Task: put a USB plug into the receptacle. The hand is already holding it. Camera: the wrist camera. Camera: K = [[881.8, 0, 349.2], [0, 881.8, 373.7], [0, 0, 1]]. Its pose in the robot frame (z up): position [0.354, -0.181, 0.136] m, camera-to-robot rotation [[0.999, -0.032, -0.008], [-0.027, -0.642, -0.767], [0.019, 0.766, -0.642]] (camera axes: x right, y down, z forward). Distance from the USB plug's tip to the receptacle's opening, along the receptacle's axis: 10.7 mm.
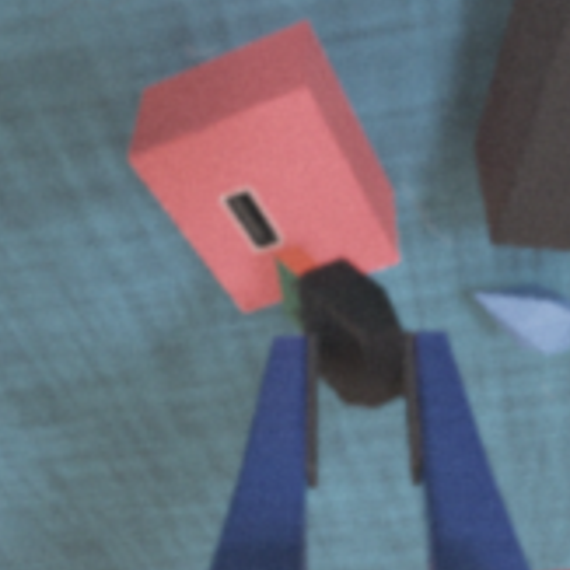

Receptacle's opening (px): (253, 220)
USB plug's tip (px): (290, 279)
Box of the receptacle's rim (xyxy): [221, 188, 283, 250]
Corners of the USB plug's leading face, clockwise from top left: (273, 253), (297, 243), (306, 305), (283, 314)
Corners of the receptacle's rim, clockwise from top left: (221, 198), (248, 188), (283, 241), (257, 250)
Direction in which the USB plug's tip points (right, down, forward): [-0.51, -0.50, 0.69]
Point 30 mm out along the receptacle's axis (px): (242, 354)
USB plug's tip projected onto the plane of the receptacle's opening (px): (291, 236)

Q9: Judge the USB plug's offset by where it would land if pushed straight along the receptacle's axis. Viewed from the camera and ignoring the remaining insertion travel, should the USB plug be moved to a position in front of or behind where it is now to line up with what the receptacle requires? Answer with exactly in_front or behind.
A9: in_front

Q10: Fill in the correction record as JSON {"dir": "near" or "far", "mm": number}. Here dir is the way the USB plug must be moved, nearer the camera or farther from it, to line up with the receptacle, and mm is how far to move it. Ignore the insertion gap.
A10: {"dir": "near", "mm": 2.9}

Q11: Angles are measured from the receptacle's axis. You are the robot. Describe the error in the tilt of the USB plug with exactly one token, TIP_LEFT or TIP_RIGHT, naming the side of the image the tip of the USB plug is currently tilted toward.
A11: TIP_LEFT

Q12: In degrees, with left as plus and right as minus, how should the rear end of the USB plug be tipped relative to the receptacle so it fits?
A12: +28°

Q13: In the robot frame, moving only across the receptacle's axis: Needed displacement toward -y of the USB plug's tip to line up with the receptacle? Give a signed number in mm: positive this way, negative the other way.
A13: -3.8

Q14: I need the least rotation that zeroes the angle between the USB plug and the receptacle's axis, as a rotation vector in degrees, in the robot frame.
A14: [12, -30, 0]

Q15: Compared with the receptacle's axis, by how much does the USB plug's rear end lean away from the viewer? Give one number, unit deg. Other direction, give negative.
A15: -17

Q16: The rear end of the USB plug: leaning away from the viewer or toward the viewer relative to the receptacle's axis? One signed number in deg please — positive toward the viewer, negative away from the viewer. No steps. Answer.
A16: +17

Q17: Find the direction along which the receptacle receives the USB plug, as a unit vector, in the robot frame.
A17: [0.00, 0.00, -1.00]

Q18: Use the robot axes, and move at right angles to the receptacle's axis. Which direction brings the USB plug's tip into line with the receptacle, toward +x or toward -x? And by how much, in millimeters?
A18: -x, 6.3 mm

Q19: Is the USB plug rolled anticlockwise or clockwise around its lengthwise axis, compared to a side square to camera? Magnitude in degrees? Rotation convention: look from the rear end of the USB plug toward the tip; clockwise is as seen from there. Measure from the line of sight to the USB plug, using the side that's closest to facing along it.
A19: Clockwise, 32°

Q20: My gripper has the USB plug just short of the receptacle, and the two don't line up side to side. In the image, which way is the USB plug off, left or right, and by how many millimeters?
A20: Right, 6.7 mm

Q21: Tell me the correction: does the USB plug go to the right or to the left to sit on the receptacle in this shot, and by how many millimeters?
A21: To the left, 6.7 millimeters

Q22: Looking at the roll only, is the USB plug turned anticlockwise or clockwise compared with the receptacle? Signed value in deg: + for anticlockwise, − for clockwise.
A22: -22
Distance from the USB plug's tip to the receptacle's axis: 7.3 mm
